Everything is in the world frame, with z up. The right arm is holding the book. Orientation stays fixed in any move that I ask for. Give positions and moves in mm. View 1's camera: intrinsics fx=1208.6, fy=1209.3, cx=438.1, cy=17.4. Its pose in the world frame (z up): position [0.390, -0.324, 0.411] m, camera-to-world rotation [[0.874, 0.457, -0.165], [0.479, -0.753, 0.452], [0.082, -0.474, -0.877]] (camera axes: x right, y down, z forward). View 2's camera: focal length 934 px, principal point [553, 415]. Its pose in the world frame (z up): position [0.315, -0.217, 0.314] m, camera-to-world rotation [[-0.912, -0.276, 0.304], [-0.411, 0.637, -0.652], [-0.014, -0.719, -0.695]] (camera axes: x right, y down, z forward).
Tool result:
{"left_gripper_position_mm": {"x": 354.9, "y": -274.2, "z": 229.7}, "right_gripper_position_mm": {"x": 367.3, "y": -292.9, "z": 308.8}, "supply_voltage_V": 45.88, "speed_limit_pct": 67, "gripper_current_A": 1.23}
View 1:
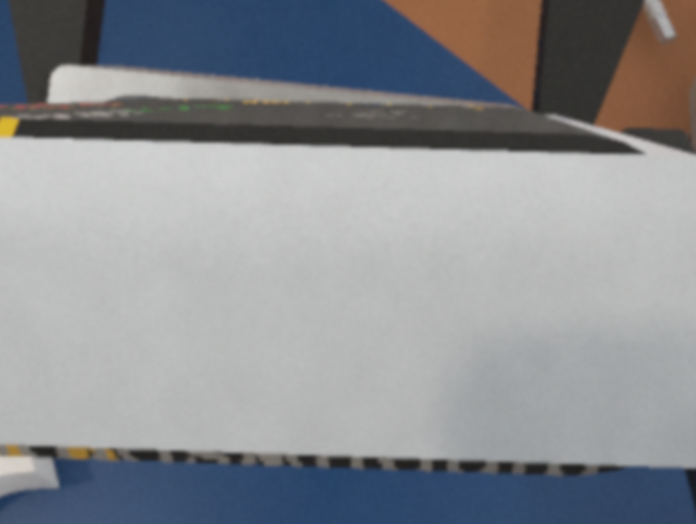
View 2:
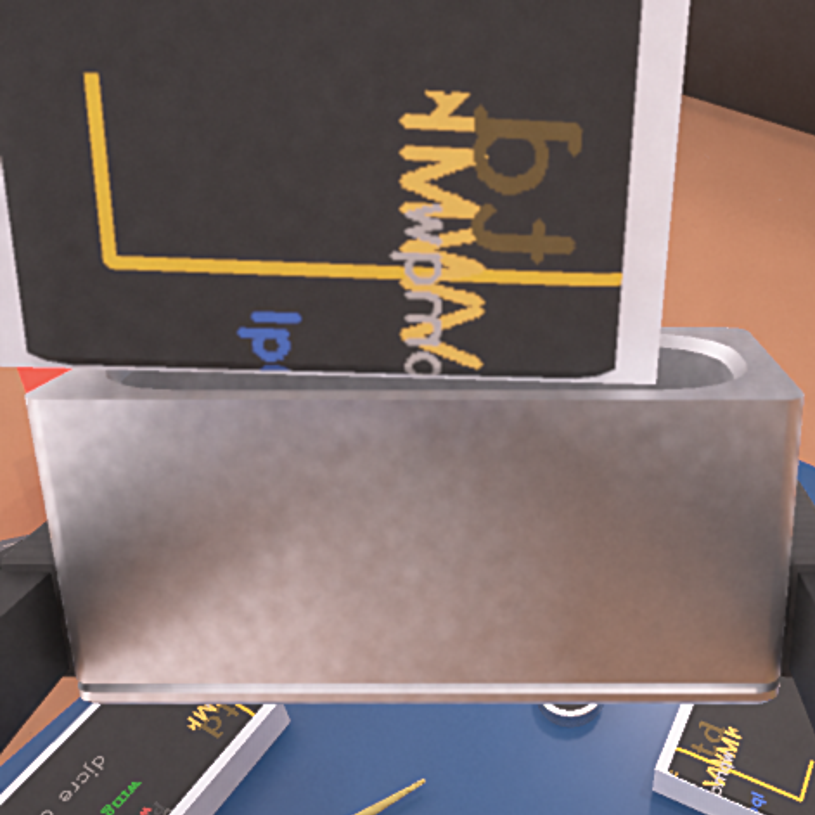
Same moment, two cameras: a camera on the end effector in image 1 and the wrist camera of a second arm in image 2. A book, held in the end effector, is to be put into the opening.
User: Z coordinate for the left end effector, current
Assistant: 229.7
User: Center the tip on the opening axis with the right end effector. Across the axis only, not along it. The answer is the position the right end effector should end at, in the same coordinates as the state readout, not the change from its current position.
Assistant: {"x": 361.5, "y": -299.5, "z": 306.9}
